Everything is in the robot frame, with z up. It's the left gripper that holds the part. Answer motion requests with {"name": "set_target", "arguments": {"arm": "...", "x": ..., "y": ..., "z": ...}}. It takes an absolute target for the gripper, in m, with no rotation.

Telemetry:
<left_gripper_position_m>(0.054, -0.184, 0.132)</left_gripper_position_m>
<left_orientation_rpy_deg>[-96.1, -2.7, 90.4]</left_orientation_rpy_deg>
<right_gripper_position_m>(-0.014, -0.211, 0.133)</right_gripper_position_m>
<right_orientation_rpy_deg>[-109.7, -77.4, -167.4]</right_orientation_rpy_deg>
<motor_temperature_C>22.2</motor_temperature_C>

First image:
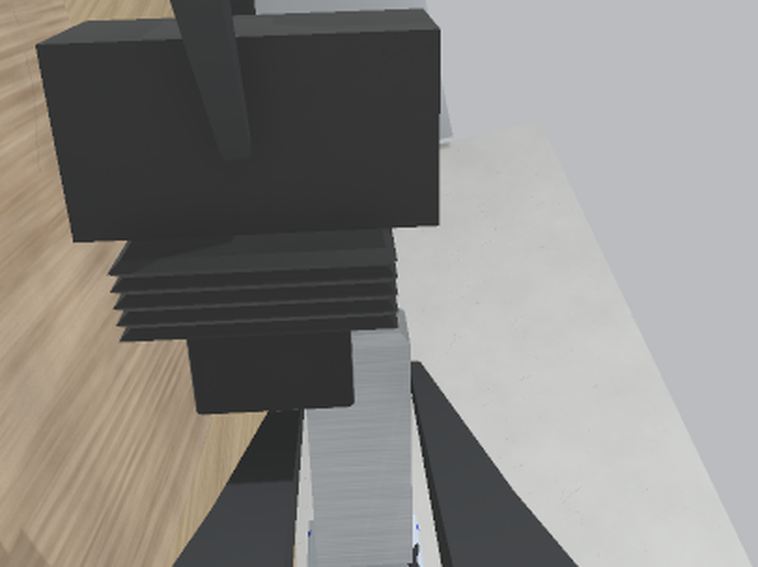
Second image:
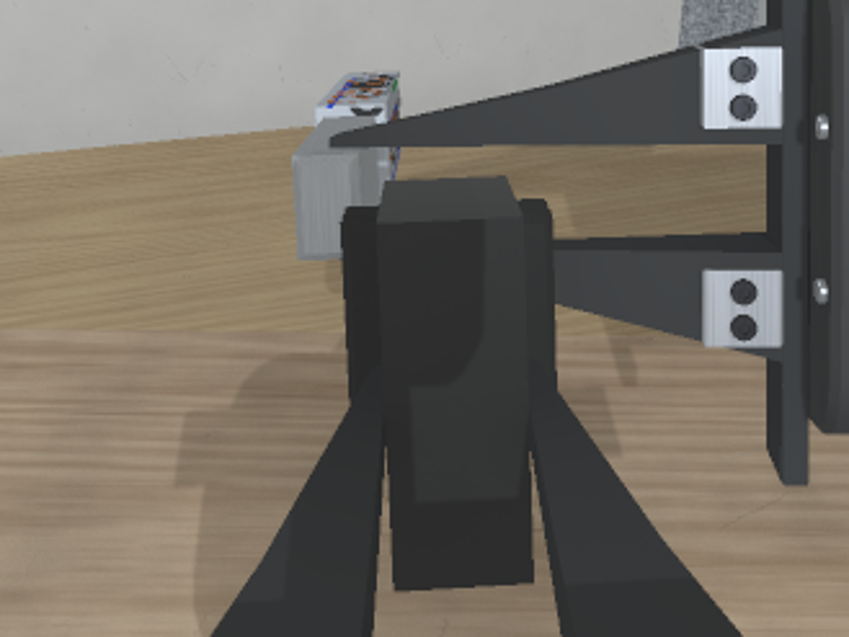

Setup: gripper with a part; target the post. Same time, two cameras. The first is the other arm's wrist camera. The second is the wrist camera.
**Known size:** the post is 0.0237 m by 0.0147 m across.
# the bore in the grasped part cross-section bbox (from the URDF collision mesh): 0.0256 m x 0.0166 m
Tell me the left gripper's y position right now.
-0.184

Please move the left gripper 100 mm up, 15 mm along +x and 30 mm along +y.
{"name": "set_target", "arguments": {"arm": "left", "x": 0.069, "y": -0.154, "z": 0.232}}

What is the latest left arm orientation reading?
[-96.1, -2.7, 90.4]
